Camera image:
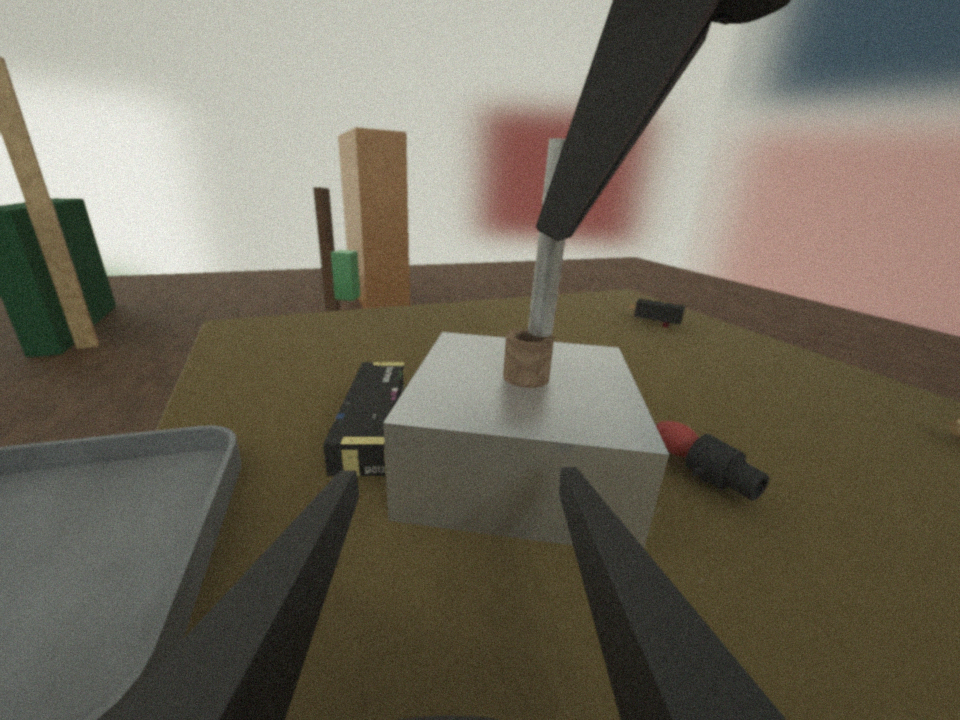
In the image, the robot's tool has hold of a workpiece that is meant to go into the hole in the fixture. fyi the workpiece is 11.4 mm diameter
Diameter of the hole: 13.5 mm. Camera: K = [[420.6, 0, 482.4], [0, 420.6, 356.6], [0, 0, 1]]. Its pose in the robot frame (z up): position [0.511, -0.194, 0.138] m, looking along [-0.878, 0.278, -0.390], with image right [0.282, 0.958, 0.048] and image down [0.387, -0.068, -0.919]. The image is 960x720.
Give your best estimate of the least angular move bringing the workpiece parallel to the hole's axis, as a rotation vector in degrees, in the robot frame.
[-2, -6, 0]
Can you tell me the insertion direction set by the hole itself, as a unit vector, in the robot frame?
[0.00, 0.00, -1.00]
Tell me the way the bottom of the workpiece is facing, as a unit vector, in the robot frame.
[-0.11, 0.03, -0.99]
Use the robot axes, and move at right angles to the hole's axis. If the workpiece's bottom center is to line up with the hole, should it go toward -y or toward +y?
-y
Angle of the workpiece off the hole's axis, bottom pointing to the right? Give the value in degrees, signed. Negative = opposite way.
-1
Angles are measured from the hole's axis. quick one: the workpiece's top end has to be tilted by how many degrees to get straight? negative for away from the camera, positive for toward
-6°
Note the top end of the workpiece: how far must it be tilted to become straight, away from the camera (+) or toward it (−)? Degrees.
6°
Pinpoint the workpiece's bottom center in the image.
[540, 331]
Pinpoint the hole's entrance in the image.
[530, 336]
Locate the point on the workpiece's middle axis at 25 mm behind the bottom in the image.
[546, 280]
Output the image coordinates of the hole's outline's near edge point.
[529, 341]
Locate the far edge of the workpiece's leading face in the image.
[540, 326]
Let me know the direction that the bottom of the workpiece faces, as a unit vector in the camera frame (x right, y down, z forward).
[-0.05, 0.87, 0.49]
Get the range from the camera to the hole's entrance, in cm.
20.0 cm
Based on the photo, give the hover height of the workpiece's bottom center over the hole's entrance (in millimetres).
2.5
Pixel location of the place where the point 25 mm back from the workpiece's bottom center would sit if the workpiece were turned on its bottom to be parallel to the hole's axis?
[545, 278]
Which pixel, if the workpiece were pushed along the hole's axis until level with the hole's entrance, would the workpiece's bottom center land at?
[539, 336]
